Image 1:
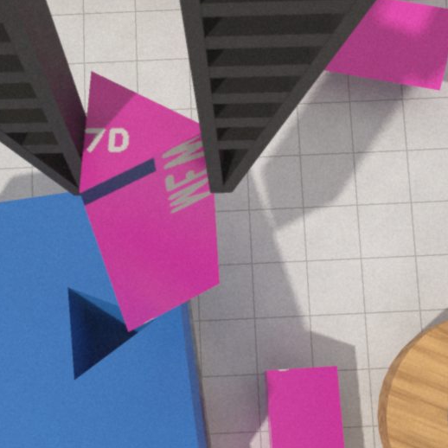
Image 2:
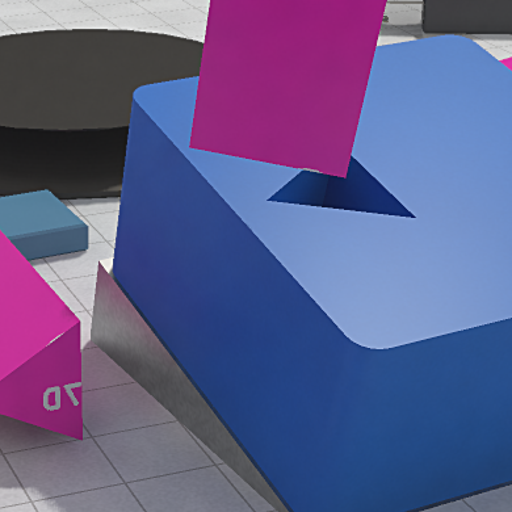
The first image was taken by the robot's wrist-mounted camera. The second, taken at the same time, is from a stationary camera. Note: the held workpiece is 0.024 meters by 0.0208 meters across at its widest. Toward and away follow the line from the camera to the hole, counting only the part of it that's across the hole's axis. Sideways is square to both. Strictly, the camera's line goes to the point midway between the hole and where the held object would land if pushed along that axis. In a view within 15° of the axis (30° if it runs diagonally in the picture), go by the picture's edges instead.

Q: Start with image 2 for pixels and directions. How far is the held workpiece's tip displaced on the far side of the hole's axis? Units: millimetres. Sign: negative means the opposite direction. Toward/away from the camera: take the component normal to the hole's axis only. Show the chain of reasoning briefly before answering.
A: Image 2: tip at [273, 137], hole at [339, 185]
Image 1: tip at [160, 283], hole at [99, 328]
Let g be the gap along the axis, d the offset away from image 2's camera, and s the offset to the right in image 2
s ≈ -11.9 mm
In image 2 it looks 5.2 mm out along the axis: 0.85 g + 0.53 d + 0.01 s = 5.2
In image 1 it looks 17.6 mm across the axis (right is positive): -0.89 d - 0.45 s = 17.6
Solving: g = 14.8 mm, d = -13.8 mm
Final answer: -13.8

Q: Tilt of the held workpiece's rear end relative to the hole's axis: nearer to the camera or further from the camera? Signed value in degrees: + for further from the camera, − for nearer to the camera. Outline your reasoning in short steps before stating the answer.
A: Tip at [273, 137]
20 mm back along its center line: [295, 23]
If it were straight, that would be at [296, 19]
The difference has a component of 4.0 px nearer to the camera
At about 3.16 px/mm, that's 4.0 / 3.16 = 1.3 mm
Its rear end leans asin(1.3 / 20) = 4° that way, so its tip points further from the camera
Final answer: -4

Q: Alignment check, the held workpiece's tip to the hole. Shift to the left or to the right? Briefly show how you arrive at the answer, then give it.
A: Tip at [273, 137], hole at [339, 185]
Gap along the axis ≈ 14.8 mm
Pushed straight in, it lands at [258, 216]
Its miss has a component of 73.3 px to the left
Scale that way ≈ 6.17 px/mm
Offset = 73.3 / 6.17 = 11.9 mm
Final answer: right

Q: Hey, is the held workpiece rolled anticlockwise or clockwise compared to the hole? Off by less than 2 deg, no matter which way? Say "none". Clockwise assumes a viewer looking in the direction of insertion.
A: clockwise

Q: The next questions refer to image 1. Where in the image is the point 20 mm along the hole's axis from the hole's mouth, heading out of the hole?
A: [82, 302]

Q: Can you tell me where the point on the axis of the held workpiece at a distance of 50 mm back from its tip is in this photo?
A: [137, 174]

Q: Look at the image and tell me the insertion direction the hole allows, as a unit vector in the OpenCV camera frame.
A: [0.03, 0.40, 0.92]

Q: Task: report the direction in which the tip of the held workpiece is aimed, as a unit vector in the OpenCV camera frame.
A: [0.00, 0.45, 0.89]

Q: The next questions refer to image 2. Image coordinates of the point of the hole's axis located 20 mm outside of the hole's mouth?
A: [364, 79]

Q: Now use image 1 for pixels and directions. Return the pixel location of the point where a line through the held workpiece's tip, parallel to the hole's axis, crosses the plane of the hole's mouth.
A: [167, 304]
